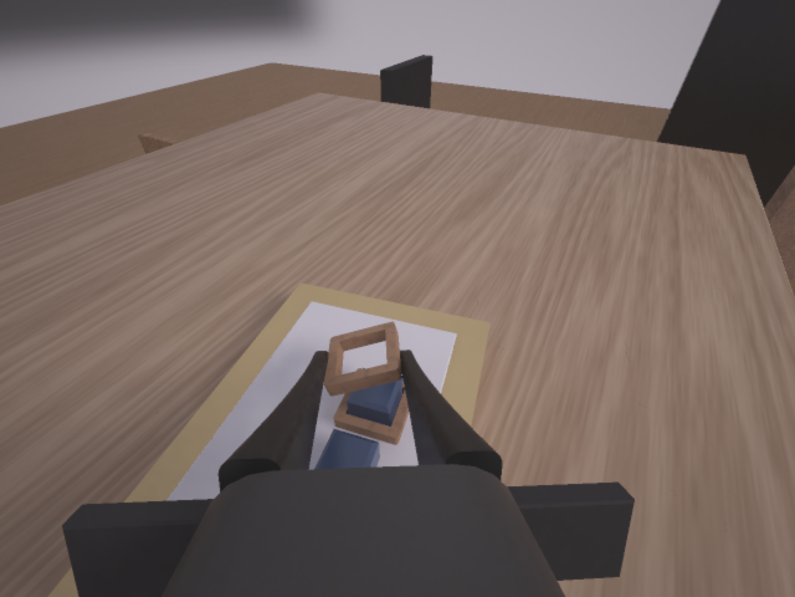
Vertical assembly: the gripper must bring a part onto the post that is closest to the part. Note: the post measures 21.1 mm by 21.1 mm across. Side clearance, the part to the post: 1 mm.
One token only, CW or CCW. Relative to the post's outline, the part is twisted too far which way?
CCW
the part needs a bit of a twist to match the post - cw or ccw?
cw
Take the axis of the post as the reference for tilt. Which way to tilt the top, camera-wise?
Toward the camera.
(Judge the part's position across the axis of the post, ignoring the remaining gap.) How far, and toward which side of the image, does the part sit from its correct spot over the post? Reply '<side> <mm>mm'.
left 3.6mm
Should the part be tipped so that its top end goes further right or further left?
right
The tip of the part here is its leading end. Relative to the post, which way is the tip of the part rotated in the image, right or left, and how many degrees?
Right, 15.1 degrees
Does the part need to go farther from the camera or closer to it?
Closer to the camera, by 4.1 mm.
